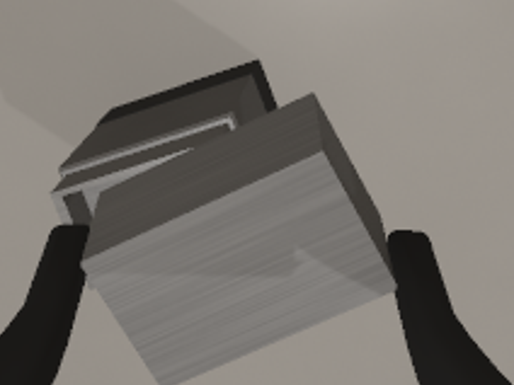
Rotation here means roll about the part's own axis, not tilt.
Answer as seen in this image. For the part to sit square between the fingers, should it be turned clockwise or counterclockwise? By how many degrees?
Clockwise, 28°
